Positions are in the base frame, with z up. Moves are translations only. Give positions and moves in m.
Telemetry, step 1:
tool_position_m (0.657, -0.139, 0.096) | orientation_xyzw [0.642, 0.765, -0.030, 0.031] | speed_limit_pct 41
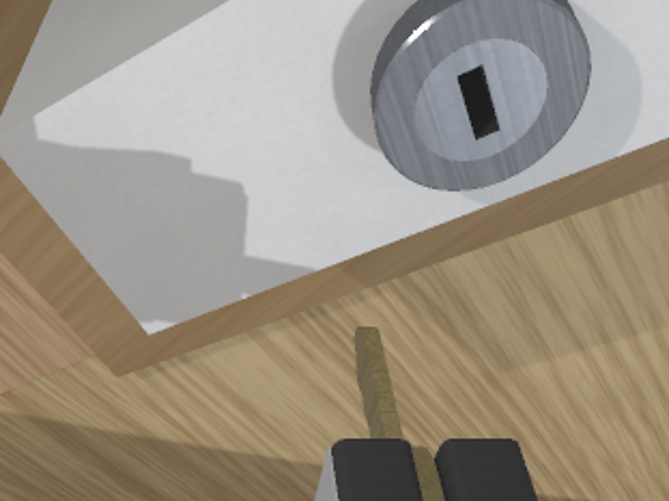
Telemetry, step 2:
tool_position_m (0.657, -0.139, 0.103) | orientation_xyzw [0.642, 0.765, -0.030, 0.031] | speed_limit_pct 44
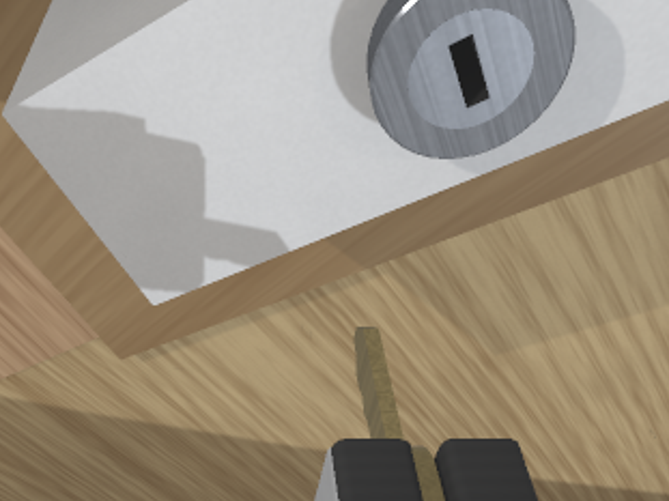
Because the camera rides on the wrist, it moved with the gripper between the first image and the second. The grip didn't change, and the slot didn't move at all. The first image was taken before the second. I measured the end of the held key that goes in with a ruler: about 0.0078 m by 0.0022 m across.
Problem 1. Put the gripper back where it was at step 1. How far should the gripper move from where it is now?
(0.000, 0.000, -0.007)
